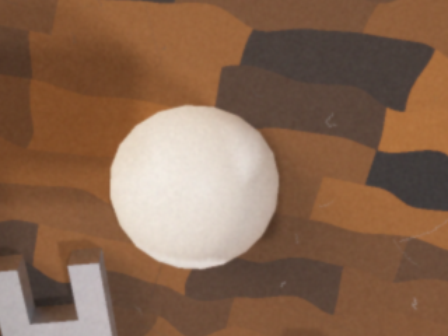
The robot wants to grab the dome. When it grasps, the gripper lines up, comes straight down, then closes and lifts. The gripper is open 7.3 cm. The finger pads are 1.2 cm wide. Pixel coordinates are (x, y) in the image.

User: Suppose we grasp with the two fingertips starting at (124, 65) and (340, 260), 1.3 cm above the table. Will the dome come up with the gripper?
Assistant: No
